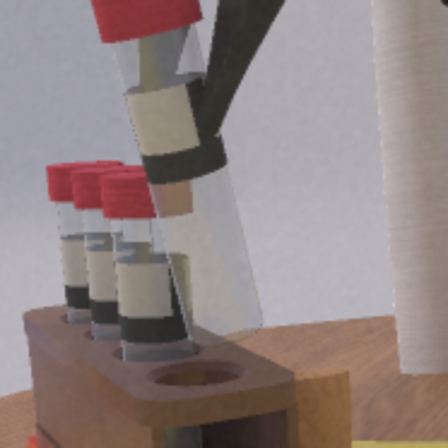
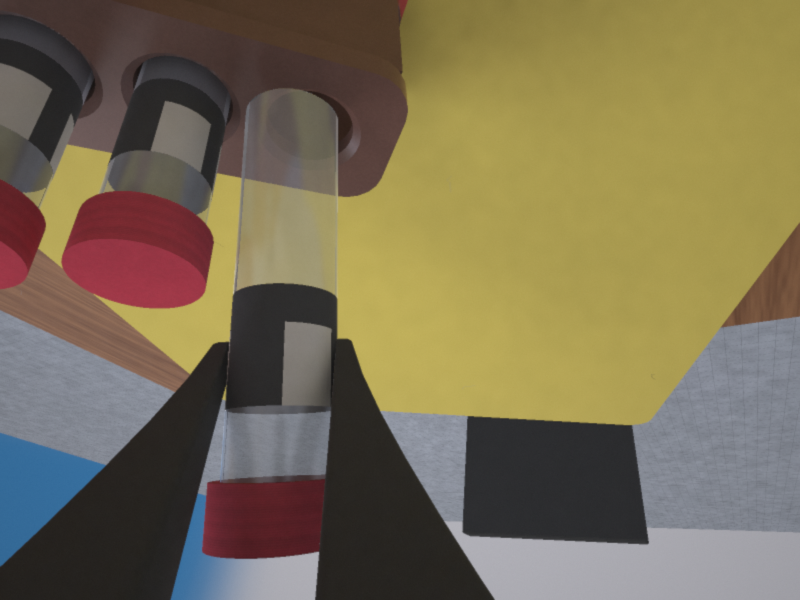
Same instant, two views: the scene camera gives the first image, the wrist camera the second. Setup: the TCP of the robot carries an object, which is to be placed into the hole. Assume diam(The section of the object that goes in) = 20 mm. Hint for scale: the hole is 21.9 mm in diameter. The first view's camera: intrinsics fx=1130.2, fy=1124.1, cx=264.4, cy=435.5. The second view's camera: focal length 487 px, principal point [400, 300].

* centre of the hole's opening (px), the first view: [197, 372]
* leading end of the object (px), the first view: [227, 332]
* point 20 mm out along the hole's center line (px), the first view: [191, 295]
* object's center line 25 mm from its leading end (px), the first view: [204, 240]
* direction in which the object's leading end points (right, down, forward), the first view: [0.21, 0.88, 0.43]
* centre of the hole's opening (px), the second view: [309, 133]
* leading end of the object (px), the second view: [293, 116]
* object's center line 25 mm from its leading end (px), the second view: [289, 218]
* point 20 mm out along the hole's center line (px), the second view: [305, 193]
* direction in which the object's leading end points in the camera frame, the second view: [-0.03, -0.96, 0.29]
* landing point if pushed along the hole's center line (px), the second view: [295, 92]
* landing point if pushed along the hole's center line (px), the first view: [229, 362]
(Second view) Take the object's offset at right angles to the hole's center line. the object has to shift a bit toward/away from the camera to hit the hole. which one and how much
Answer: away, 11.4 mm
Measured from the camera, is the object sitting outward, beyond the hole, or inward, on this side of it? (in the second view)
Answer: Inward
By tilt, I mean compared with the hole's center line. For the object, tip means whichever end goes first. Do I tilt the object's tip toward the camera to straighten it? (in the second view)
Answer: No.
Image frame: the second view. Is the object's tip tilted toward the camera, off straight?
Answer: Yes.
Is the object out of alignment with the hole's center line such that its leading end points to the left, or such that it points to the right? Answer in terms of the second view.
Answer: left
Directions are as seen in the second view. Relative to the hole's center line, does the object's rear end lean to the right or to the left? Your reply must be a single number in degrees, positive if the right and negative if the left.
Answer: 2
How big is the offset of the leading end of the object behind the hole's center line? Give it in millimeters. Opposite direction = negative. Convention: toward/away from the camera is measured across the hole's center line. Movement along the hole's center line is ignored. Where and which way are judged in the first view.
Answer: 8.7
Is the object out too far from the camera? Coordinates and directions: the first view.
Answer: Yes
